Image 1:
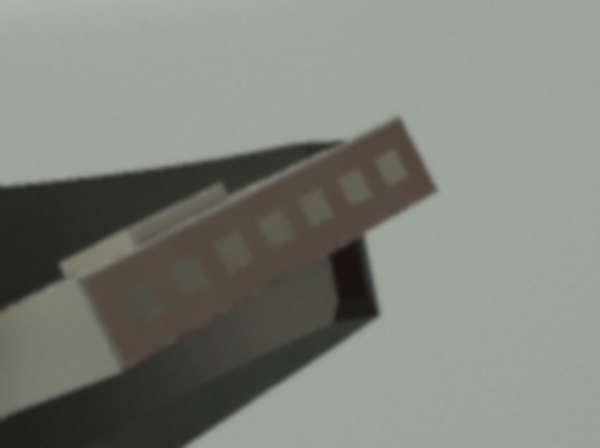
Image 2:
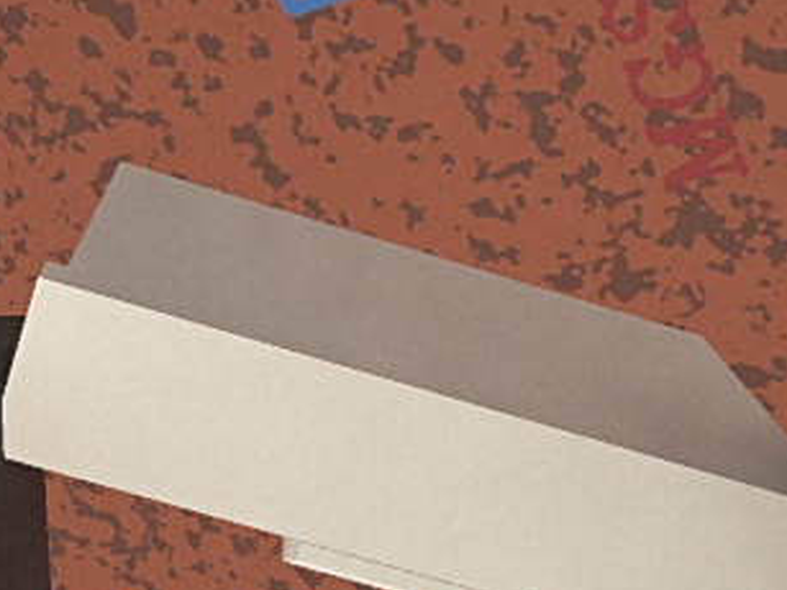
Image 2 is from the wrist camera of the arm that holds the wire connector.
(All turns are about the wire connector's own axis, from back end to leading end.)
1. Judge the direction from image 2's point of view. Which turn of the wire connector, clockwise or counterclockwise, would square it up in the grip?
Counterclockwise

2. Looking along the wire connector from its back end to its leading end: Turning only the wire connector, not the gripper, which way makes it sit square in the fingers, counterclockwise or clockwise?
Counterclockwise

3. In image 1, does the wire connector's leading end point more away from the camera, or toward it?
Toward

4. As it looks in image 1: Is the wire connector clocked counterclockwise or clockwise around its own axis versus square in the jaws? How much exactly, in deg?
18 degrees counterclockwise

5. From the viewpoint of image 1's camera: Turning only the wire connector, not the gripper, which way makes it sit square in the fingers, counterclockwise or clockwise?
Clockwise
